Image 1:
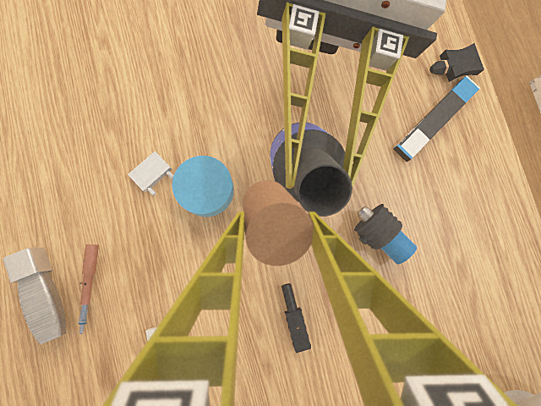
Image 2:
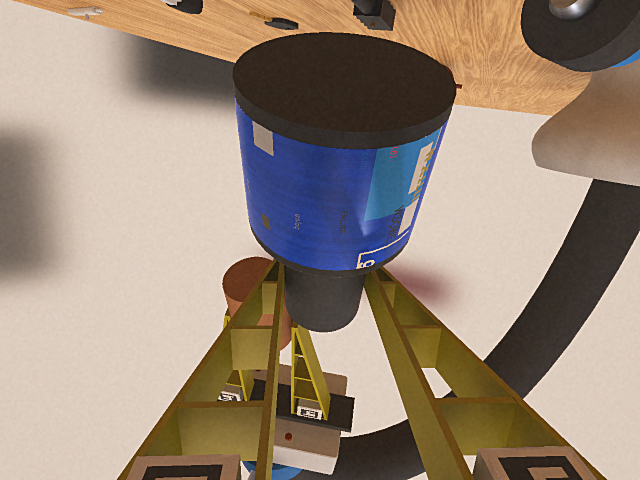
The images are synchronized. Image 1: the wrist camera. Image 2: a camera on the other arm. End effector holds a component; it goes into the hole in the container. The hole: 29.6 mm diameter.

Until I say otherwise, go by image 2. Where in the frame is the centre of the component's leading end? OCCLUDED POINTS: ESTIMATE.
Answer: (251, 278)

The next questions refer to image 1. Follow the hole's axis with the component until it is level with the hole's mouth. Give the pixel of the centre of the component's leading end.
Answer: (266, 201)

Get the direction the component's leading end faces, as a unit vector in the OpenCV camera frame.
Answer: [-0.16, -0.34, 0.93]

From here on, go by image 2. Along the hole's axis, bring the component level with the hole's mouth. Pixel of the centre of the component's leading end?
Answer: (251, 275)

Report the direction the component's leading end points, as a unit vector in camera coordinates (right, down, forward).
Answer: [-0.06, -0.71, -0.71]

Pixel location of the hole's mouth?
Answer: (322, 299)

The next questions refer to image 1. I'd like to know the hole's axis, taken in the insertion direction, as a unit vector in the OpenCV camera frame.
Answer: [-0.05, -0.35, 0.93]

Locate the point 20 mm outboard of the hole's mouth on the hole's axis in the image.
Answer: (332, 203)

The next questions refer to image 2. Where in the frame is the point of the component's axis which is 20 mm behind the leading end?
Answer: (259, 304)

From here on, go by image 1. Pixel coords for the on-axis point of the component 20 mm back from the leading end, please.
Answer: (271, 216)

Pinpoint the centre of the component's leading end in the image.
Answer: (266, 202)

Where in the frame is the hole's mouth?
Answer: (324, 191)

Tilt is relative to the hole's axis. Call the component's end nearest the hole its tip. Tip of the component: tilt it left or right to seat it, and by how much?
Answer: Right by 6°

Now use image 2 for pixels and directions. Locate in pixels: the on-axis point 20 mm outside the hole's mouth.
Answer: (319, 323)
